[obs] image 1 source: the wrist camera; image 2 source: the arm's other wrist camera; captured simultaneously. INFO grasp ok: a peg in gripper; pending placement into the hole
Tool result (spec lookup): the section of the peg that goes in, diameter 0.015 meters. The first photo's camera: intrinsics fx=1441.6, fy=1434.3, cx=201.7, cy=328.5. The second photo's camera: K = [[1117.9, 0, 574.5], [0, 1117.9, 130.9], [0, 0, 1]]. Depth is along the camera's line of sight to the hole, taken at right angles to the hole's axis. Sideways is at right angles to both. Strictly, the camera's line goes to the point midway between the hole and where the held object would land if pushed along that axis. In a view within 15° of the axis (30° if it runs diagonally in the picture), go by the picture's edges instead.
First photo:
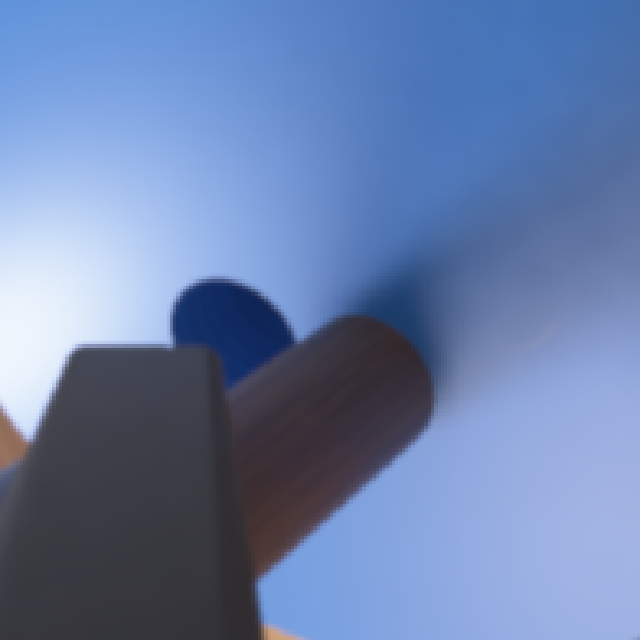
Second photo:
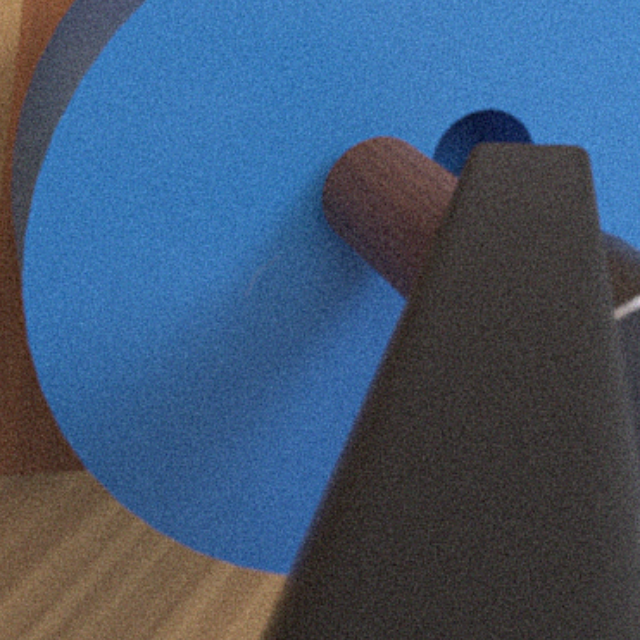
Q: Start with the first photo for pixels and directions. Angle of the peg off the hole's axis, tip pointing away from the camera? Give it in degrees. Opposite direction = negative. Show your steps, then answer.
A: If it were straight, the peg would be seen about 39° from end-on
It's seen about 39° from end-on
Its tail end leans 39 - 39 = 0°
Answer: 0
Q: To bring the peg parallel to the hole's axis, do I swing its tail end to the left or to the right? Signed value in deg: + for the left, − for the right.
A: -8
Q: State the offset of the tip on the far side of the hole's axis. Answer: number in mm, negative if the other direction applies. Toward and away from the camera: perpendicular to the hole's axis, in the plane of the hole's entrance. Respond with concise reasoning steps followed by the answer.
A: The first photo: tip at (368, 383), hole at (233, 343)
The second photo: tip at (376, 190), hole at (484, 163)
Let g be the gap along the axis, d the offset away from the first photo's camera, and s the offset to the right in the first photo
s ≈ 13.2 mm
In the first photo it looks -6.5 mm out along the axis: 0.66 g + 0.75 d - 0.05 s = -6.5
In the second photo it looks 11.2 mm across the axis (down is positive): -0.98 d + 0.18 s = 11.2
Solving: g = 1.4 mm, d = -9.0 mm
Answer: -9.0
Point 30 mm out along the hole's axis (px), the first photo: (80, 500)
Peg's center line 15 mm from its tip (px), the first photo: (288, 446)
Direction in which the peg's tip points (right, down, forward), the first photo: [0.58, -0.37, 0.73]
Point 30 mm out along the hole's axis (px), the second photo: (587, 239)
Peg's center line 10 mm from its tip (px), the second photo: (410, 219)
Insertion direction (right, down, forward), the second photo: [-0.47, -0.27, 0.84]
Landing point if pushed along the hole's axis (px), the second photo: (373, 187)
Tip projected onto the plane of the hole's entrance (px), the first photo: (372, 377)
